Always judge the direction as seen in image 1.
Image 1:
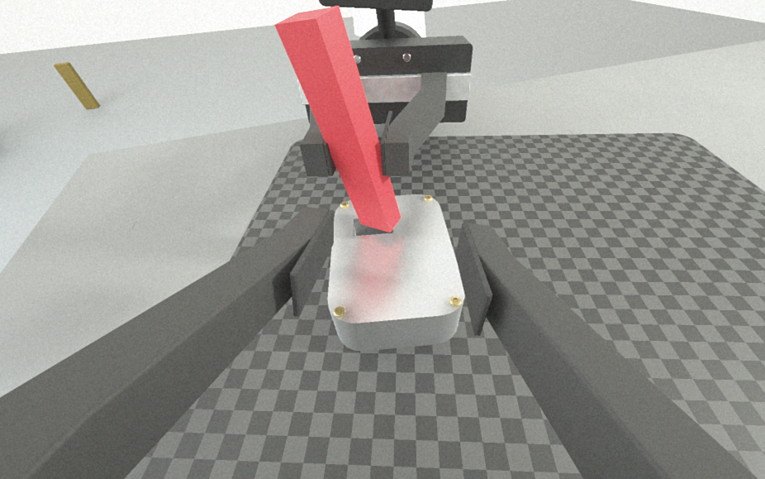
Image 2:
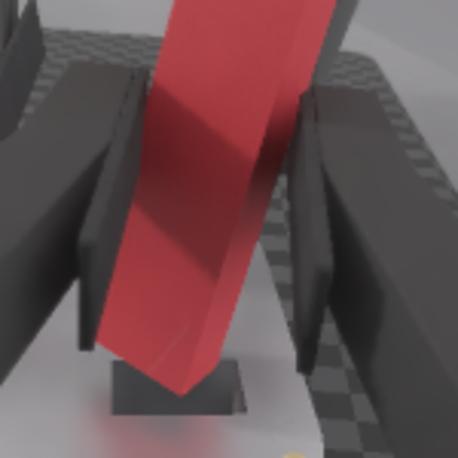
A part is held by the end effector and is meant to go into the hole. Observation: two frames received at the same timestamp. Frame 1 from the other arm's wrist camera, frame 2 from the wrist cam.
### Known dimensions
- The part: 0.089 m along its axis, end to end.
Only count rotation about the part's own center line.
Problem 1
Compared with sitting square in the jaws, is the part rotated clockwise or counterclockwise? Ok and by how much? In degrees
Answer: clockwise, 28°
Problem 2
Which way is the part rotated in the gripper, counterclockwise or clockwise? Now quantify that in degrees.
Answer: clockwise, 28°
